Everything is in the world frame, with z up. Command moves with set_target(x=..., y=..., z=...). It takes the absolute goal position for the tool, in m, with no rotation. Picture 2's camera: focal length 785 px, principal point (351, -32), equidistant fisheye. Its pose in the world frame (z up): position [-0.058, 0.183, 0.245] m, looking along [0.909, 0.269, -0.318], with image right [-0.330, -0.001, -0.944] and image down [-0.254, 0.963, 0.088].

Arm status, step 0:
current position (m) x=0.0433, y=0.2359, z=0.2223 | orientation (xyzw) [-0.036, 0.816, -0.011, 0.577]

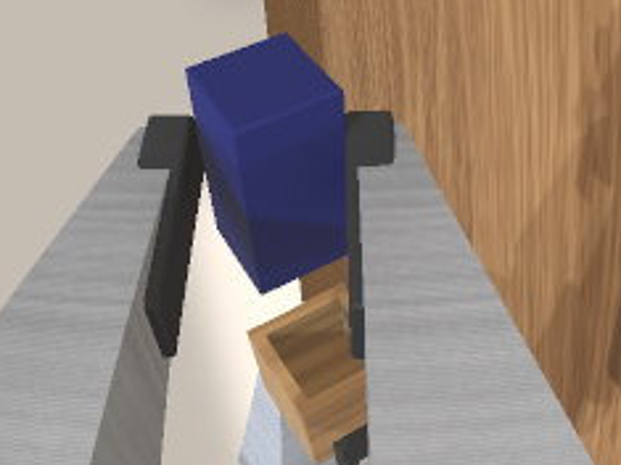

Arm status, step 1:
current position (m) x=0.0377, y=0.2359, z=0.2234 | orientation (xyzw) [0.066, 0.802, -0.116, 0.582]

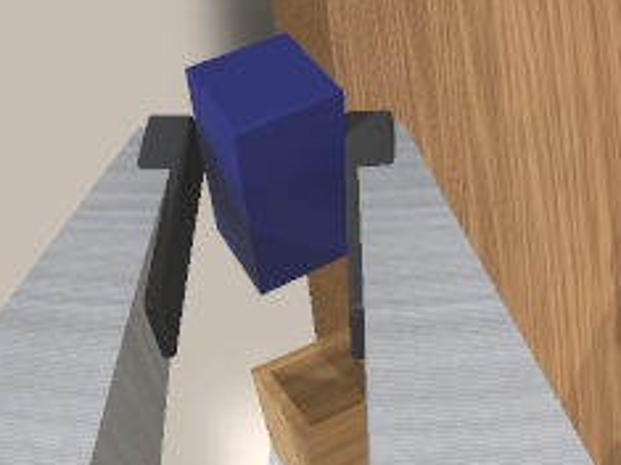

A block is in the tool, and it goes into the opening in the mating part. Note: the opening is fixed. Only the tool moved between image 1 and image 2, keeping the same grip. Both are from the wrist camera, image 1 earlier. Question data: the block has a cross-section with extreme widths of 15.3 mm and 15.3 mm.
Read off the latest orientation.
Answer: [0.066, 0.802, -0.116, 0.582]

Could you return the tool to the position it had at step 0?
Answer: set_target(x=0.0433, y=0.2359, z=0.2223)

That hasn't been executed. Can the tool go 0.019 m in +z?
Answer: set_target(x=0.0377, y=0.2359, z=0.2424)
